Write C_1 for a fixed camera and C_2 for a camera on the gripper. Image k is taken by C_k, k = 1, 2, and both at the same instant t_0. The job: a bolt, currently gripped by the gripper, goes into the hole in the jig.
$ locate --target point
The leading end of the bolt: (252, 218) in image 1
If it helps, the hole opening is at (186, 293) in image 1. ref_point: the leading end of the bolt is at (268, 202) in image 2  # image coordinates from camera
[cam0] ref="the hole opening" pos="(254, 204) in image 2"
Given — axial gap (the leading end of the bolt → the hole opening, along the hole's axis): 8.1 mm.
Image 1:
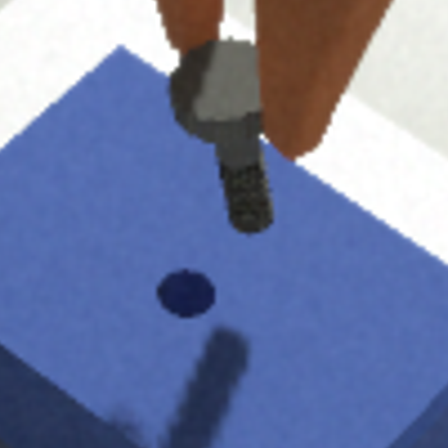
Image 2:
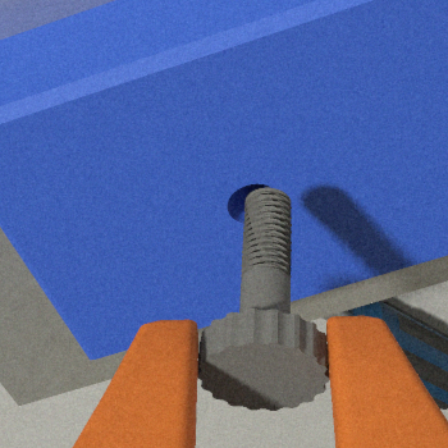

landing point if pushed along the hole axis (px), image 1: (247, 265)
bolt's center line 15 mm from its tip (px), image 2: (264, 321)
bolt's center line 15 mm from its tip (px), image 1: (233, 119)

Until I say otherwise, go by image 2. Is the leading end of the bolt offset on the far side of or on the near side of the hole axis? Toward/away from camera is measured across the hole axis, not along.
near side

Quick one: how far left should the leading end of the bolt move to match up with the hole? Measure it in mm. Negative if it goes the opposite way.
1.6

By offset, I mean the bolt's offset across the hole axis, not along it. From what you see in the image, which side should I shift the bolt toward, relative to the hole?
The left

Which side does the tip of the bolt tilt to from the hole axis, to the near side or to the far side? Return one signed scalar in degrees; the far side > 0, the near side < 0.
-5

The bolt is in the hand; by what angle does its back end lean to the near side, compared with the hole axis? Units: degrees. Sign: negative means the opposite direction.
-5
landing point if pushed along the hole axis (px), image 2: (257, 152)

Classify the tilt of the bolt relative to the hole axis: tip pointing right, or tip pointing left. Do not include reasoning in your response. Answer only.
right

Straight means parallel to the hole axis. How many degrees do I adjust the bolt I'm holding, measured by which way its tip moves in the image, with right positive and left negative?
-10°
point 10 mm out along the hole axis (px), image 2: (266, 266)
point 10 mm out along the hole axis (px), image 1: (191, 234)

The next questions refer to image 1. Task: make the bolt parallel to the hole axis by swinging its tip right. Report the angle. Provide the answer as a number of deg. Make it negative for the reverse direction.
-11

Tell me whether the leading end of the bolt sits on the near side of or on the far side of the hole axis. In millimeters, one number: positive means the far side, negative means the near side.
4.5
